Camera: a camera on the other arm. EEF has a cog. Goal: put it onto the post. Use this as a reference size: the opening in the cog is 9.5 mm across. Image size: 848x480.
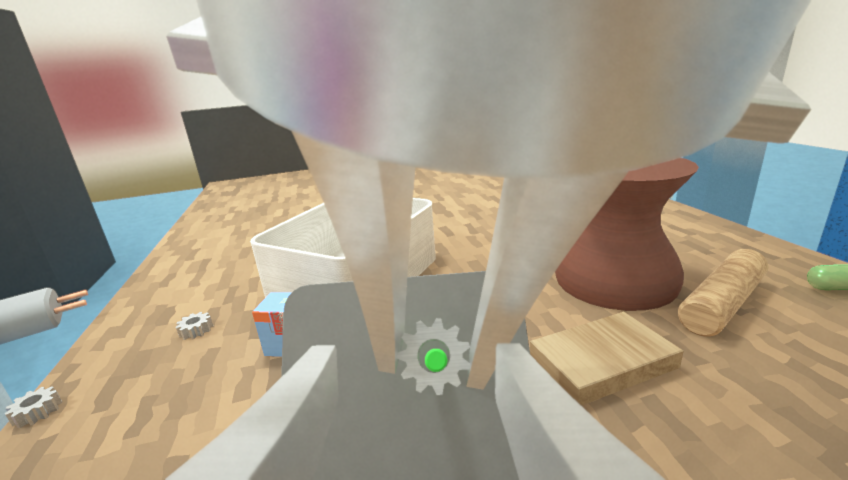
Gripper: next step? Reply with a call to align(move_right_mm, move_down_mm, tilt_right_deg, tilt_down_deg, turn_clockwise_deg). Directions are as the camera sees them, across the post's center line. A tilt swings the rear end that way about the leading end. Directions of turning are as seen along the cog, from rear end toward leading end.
align(0.6, 0.8, 0, 0, 0)
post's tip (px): [436, 360]
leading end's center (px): [434, 356]
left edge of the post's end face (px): [427, 360]
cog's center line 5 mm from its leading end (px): [433, 356]
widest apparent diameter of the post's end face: 19 px
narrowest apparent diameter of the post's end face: 18 px
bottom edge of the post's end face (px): [436, 369]
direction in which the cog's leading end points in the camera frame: [0.03, 0.30, 0.95]
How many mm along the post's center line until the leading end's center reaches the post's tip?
Can't tell exactly from nearly end-on: probably 0 to 15 mm. A look from the side would settle it.
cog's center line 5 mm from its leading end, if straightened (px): [433, 356]
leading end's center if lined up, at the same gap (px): [435, 359]
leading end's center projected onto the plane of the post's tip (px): [434, 357]
